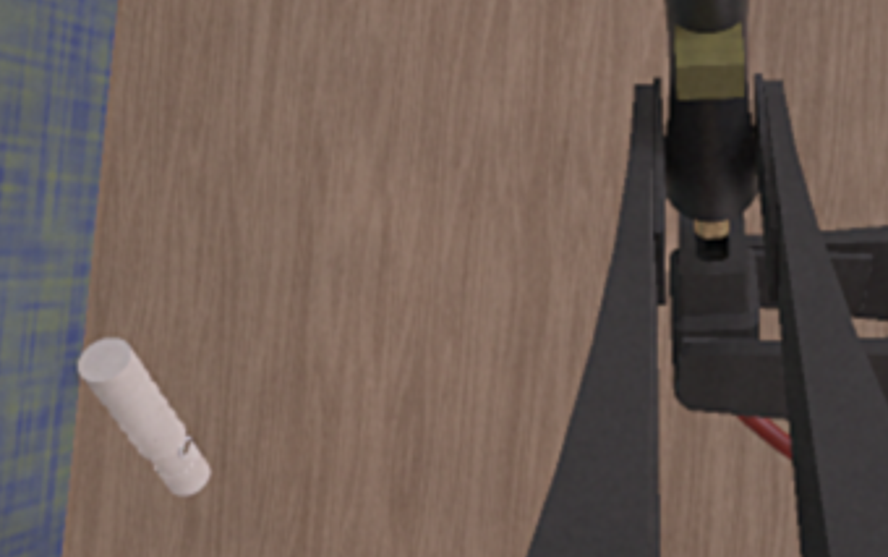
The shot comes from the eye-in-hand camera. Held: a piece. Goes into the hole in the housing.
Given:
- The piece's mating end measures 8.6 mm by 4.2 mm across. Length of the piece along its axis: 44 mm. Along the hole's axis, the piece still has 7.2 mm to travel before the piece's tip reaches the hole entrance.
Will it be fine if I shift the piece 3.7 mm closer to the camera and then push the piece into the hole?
Not yet. That move goes the wrong way. Shift the piece 3.7 mm farther from the camera. Then guide it straight in.
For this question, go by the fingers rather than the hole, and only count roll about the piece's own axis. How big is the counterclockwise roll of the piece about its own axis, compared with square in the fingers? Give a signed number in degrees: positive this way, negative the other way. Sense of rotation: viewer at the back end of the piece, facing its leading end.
0
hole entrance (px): [712, 238]
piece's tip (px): [711, 215]
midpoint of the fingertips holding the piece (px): [708, 111]
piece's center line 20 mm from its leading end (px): [708, 83]
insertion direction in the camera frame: [0.02, 0.78, 0.63]
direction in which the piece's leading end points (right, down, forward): [0.02, 0.78, 0.63]
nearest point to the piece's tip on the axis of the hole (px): [711, 196]
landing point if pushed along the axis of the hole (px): [712, 258]
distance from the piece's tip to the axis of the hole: 3.7 mm
